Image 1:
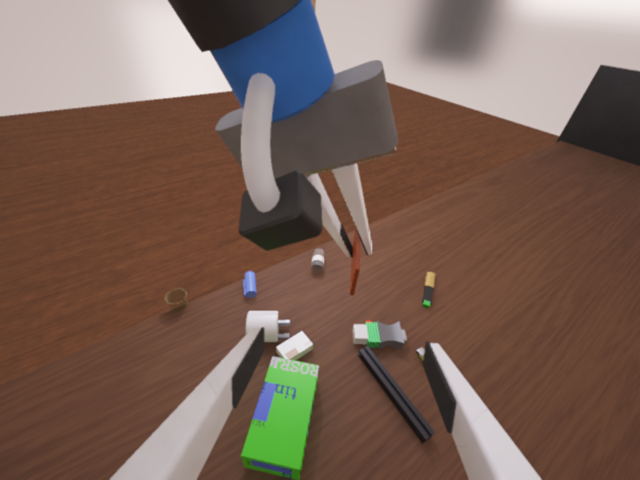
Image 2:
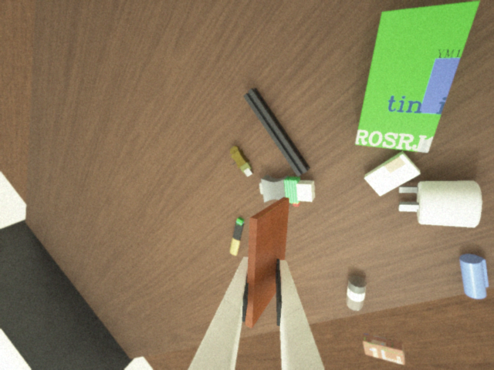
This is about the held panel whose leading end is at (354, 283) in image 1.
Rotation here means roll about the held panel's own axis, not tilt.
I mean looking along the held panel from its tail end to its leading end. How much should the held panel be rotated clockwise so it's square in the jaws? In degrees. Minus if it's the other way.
23
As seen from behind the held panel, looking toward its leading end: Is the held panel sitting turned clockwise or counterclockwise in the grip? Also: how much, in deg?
23° counterclockwise
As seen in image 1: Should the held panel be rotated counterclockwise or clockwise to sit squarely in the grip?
counterclockwise
